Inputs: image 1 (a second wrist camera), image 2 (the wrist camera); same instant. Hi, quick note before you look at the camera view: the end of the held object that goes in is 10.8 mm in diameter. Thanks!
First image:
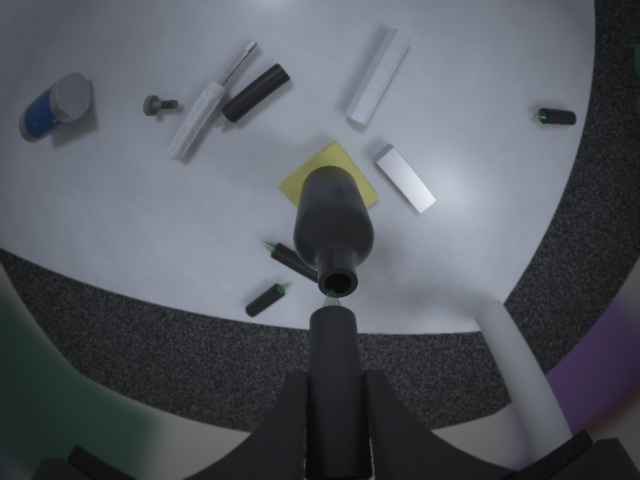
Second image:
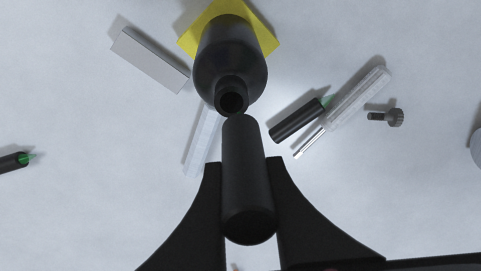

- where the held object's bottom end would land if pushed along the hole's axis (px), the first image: [330, 279]
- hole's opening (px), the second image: [231, 102]
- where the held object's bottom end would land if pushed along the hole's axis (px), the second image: [238, 106]
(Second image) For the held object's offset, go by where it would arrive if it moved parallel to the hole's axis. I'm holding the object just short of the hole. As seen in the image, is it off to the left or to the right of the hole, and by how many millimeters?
To the right, 3 mm
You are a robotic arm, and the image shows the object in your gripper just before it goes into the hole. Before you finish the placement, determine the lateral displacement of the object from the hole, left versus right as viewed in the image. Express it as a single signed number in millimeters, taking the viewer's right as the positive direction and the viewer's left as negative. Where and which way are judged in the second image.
+3 mm
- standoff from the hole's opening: 8 mm
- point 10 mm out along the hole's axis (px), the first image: [339, 299]
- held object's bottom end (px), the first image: [331, 291]
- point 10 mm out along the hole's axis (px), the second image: [232, 111]
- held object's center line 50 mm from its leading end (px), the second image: [245, 178]
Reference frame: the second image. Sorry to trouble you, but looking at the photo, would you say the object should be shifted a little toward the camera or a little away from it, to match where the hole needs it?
toward
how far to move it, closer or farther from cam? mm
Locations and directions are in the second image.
closer, 3 mm
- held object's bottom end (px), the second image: [239, 113]
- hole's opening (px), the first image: [338, 283]
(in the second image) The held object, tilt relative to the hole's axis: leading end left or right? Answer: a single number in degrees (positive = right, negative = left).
0
